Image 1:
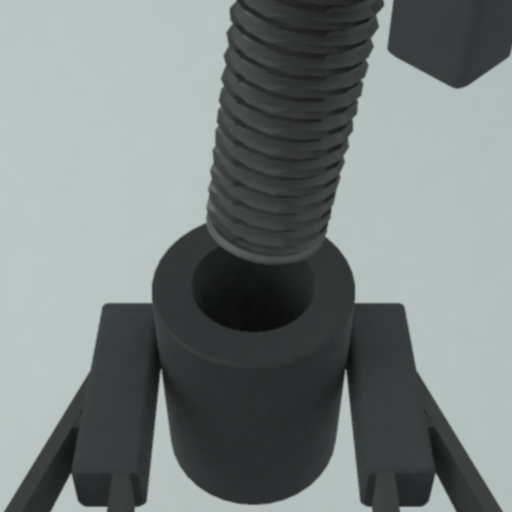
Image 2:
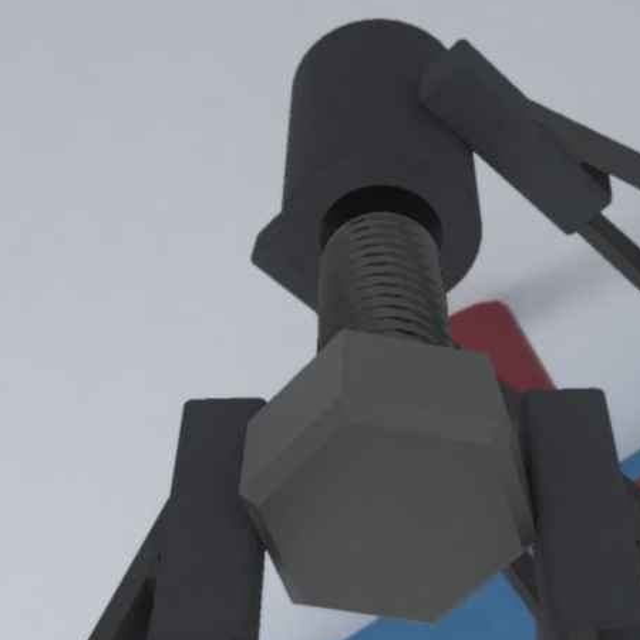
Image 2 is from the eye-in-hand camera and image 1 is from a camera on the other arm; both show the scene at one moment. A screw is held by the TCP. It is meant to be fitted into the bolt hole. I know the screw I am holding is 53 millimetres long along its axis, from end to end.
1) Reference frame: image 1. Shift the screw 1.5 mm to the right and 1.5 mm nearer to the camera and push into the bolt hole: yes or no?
No. That move goes the wrong way. Swing the screw's back end 8 degrees to the left and 6 degrees nearer to the camera, pivoting on its tip. Shift the screw 1.5 mm to the left and 1.5 mm nearer to the camera. Then slide it straight in.
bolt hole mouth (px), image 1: [253, 283]
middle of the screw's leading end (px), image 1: [265, 226]
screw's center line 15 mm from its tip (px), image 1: [283, 127]
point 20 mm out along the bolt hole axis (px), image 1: [253, 170]
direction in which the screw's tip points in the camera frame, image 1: [-0.13, 0.74, 0.66]
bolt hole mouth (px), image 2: [381, 237]
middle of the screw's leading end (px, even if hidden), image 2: [381, 265]
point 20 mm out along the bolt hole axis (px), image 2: [382, 332]
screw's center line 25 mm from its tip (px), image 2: [385, 368]
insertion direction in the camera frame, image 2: [-0.02, -0.67, 0.75]
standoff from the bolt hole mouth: 9.2 mm
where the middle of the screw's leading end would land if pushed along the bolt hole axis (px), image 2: [380, 224]
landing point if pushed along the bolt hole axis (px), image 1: [264, 274]

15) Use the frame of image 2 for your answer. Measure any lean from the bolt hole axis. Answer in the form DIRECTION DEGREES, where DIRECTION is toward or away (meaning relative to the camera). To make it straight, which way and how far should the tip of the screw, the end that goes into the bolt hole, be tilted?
toward 10

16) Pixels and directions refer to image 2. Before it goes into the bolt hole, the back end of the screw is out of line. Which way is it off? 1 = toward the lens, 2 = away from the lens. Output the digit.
1
